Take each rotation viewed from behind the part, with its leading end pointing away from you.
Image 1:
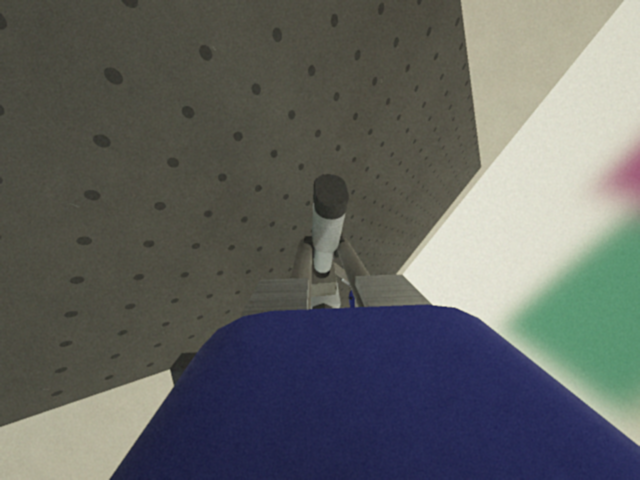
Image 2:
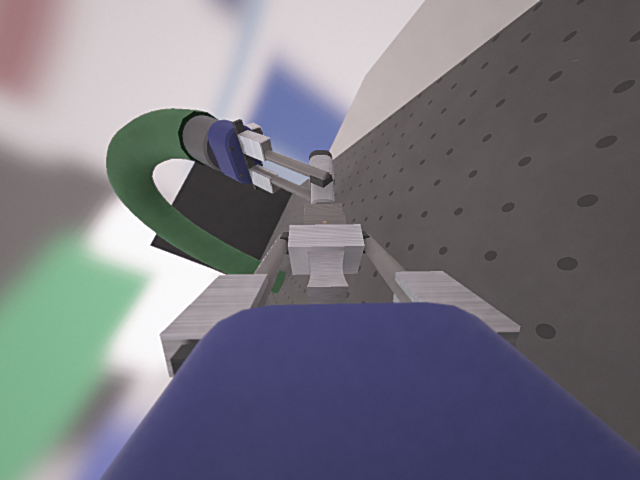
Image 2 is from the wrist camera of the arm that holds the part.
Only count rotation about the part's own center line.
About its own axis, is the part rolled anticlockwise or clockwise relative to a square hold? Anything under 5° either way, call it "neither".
neither
